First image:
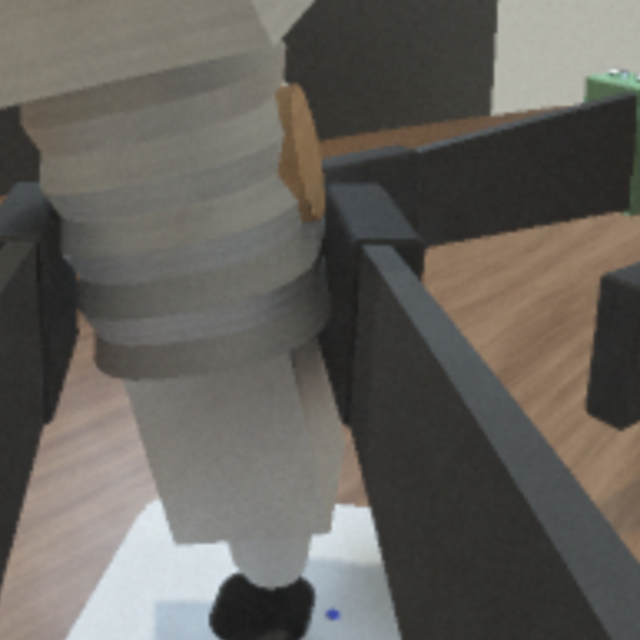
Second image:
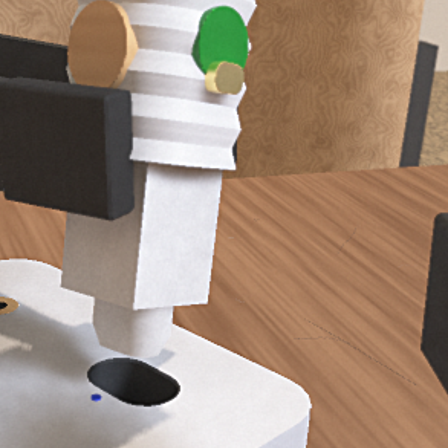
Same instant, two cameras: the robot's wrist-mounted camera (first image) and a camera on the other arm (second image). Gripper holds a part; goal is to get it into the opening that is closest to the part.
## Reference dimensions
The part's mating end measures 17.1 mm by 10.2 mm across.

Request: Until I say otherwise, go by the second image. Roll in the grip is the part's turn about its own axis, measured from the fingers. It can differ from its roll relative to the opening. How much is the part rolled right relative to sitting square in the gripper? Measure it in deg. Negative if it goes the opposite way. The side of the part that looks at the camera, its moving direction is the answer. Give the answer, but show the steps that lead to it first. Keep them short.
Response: Across its leading end, its midline runs from (113,350) to (143,346)
Square in the fingers, that would run from (117,351) to (139,345)
So it's rolled about 12° left
So: -12
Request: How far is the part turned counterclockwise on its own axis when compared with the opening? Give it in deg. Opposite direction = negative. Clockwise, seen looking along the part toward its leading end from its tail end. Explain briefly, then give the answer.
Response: Across its leading end, its midline runs from (113,350) to (143,346)
Matched to the opening, that would run from (114,350) to (143,346)
So it's rolled about 0°
So: 0
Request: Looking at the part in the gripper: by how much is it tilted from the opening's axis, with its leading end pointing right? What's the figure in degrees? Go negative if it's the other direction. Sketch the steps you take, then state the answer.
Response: Leading end at (128,348)
50 mm back along its center line: (156,79)
If it were straight, that would be at (131,83)
The difference has a component of 25.4 px right
At about 5.82 px/mm, that's 25.4 / 5.82 = 4.4 mm
Its tail end leans asin(4.4 / 50) = 5° that way, so its leading end points left
So: -5
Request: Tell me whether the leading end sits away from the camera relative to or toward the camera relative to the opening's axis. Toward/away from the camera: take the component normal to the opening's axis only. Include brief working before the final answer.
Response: The second image: leading end at (128,348), opening at (133,380)
The first image: leading end at (280,556), opening at (263,606)
Let g be the gap along the axis, d the offset away from the second image's camera, and s the offset to the right in the second image
s ≈ -0.9 mm
In the second image it looks 6.1 mm out along the axis: 0.86 g + 0.51 d = 6.1
In the first image it looks 6.8 mm out along the axis: 0.82 g - 0.36 d + 0.44 s = 6.8
Solving: g = 8.1 mm, d = -1.6 mm
So: Toward
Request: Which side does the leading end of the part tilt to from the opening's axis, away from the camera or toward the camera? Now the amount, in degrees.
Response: Toward, 15 degrees
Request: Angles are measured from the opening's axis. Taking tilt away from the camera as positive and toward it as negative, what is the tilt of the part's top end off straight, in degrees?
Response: +15°
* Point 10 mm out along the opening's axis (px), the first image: (267,545)
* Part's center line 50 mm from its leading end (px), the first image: (188,202)
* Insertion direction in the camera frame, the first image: [-0.02, 0.95, 0.32]
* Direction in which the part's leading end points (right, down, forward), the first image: [0.24, 0.90, 0.37]
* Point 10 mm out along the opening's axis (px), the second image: (133,336)
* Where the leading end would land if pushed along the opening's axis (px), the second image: (128,385)
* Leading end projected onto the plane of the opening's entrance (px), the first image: (276,606)
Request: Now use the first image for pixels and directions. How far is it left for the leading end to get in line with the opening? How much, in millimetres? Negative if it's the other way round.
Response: 1.8
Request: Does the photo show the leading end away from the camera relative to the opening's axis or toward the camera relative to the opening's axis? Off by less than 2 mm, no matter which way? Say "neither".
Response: neither
